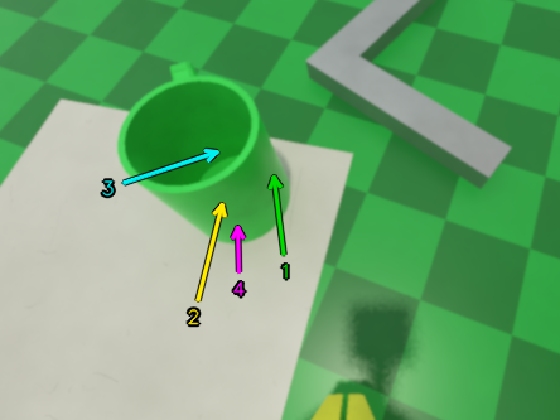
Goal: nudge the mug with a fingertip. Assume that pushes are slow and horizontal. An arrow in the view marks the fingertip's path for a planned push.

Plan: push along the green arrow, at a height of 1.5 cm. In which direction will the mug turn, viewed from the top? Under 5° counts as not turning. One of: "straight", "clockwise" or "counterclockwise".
counterclockwise

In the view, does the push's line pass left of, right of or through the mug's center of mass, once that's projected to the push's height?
Right of it

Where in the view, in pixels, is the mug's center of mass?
(220, 165)

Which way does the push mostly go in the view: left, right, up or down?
up

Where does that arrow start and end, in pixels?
From (283, 253) to (274, 177)
